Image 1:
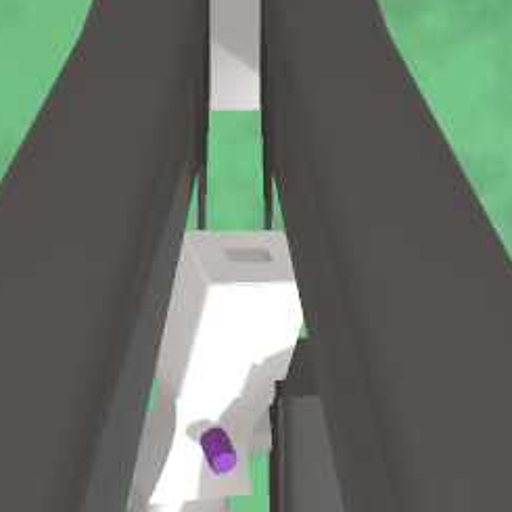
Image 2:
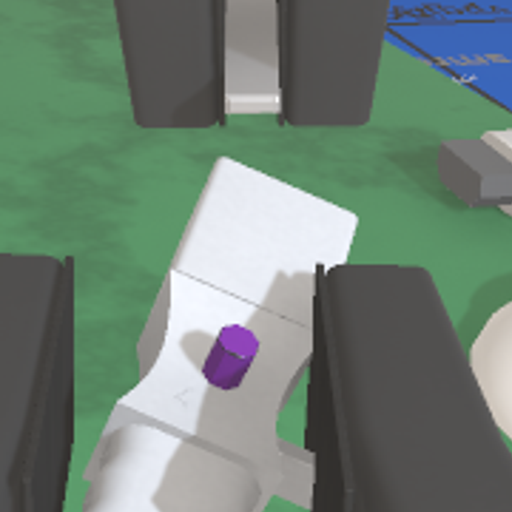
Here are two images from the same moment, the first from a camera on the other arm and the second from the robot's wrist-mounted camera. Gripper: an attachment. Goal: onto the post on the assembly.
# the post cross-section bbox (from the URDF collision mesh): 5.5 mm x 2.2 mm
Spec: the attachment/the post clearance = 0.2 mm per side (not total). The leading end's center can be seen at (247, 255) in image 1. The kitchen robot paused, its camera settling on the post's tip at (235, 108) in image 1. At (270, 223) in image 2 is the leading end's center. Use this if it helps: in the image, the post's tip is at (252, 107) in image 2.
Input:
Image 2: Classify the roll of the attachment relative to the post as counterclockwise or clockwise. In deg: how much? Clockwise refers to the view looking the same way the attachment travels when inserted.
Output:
clockwise, 20 degrees
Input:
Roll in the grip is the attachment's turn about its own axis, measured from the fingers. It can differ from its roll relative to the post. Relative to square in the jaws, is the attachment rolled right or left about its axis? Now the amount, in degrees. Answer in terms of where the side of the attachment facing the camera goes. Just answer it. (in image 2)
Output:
right, 18 degrees
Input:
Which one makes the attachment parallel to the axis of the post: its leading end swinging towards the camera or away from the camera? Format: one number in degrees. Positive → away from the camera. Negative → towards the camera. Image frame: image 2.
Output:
-1
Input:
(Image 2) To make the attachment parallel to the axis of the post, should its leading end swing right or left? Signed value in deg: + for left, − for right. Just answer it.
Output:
13
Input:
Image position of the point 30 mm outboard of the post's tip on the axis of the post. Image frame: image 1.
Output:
(235, 330)
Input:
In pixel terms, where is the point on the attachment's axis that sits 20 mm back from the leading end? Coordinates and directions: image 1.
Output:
(209, 392)
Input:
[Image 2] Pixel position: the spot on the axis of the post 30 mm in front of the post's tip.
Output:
(254, 310)
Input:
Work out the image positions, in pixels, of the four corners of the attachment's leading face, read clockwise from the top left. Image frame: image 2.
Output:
(220, 152), (361, 214), (318, 291), (183, 232)
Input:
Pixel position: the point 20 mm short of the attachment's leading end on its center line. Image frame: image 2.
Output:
(217, 372)
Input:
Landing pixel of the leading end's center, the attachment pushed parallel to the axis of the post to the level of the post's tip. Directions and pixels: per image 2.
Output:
(267, 102)
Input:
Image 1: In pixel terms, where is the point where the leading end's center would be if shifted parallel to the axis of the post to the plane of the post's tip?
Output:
(248, 111)
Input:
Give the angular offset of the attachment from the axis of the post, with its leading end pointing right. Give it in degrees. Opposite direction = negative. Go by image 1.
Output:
13
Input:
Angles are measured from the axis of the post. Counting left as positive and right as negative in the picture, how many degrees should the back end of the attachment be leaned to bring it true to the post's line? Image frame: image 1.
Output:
-13°
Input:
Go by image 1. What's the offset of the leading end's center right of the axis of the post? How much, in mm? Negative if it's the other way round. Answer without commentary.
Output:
2
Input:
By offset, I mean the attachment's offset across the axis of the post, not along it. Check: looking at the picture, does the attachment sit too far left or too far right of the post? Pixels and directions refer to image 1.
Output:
Too far right
